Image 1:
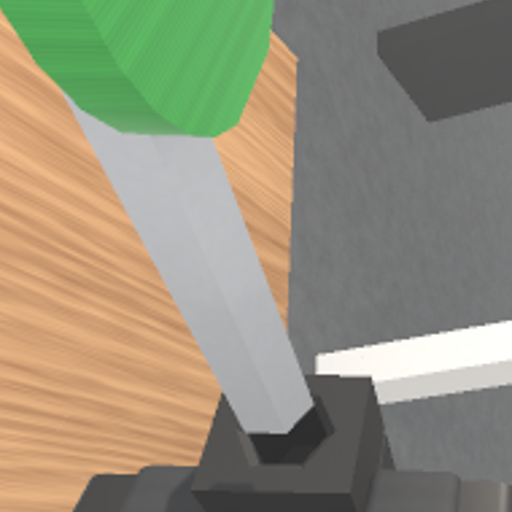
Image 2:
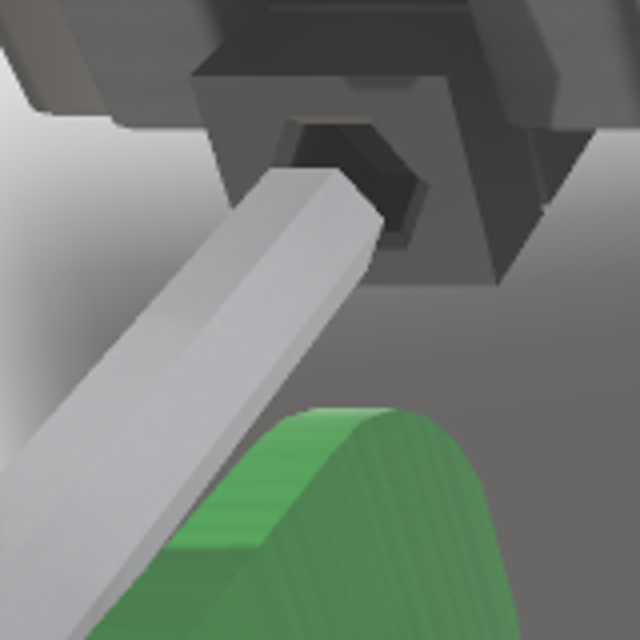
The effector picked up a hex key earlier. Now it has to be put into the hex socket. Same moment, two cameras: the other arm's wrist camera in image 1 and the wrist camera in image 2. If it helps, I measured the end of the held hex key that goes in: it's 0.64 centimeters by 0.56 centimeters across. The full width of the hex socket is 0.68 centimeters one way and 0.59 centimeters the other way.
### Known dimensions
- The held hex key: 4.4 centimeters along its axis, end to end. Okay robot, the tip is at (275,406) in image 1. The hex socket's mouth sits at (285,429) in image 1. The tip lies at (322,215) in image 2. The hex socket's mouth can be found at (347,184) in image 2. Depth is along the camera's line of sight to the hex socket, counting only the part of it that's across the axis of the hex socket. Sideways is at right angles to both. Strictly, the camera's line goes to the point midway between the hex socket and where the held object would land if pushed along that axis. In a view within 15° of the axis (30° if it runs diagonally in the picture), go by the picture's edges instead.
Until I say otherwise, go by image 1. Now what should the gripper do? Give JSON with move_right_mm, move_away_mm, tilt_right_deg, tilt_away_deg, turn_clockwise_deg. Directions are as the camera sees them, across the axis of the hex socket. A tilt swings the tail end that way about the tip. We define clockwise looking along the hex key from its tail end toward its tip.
{"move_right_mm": 0.0, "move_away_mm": 0.0, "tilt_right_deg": 0, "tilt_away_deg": 0, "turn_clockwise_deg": 0}
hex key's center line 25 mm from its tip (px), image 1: (159,152)
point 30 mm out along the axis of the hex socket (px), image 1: (150,131)
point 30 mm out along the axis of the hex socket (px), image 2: (89,504)
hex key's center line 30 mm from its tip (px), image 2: (48,554)
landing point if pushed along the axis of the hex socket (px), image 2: (347,184)
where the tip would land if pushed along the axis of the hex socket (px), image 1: (285,429)
